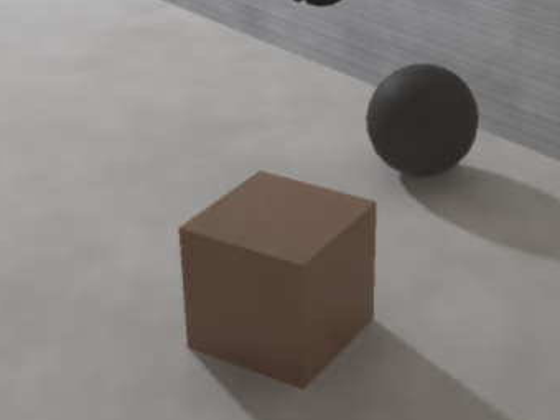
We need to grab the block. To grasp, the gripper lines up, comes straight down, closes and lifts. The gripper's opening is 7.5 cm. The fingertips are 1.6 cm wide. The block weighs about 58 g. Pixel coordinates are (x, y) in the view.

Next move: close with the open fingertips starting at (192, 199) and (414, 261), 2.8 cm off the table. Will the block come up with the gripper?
Yes.
